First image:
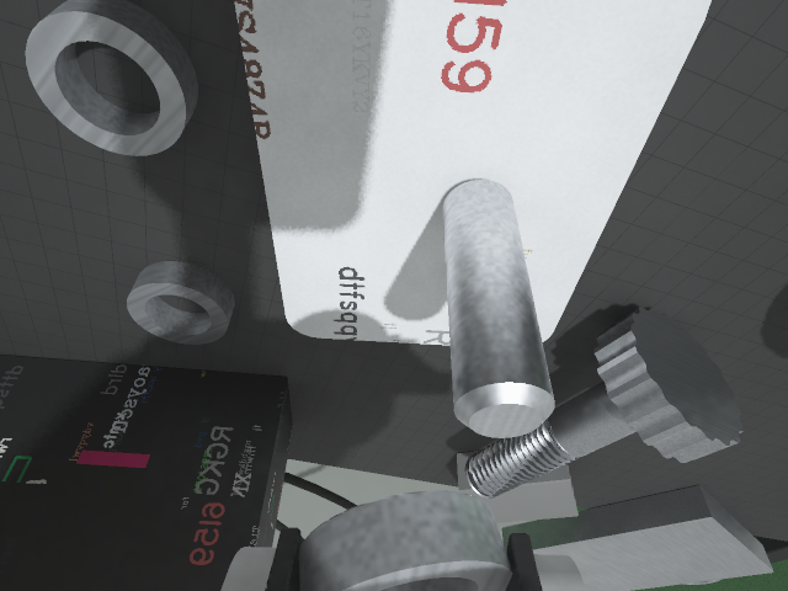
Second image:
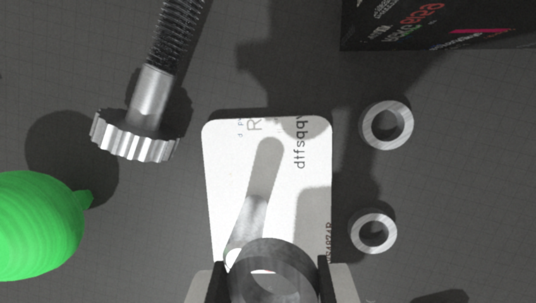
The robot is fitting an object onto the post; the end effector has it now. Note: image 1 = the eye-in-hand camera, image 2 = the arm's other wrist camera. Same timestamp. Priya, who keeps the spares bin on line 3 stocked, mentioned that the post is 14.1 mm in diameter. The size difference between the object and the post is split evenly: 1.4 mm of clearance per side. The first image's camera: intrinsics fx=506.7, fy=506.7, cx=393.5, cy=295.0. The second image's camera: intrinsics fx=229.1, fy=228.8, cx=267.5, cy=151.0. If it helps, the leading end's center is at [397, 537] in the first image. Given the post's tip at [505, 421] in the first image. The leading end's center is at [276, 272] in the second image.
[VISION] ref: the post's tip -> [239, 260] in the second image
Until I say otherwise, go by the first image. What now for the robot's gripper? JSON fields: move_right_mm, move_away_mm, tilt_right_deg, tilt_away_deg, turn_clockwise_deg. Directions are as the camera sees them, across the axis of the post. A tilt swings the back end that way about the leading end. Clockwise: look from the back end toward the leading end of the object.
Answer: {"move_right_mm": 15.3, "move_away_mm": -4.1, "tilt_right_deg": -13, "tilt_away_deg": 3, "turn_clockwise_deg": 0}

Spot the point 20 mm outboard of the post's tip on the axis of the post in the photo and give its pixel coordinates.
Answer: [526, 582]

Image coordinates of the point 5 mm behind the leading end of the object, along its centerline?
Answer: [405, 578]

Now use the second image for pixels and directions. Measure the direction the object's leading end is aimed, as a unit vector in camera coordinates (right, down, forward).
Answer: [0.27, -0.29, 0.92]

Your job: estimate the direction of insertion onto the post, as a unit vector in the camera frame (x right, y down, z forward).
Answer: [0.07, -0.20, 0.98]

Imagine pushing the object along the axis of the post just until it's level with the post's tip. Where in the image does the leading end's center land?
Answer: [277, 245]

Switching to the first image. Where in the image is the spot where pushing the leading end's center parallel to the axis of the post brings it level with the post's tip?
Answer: [399, 437]
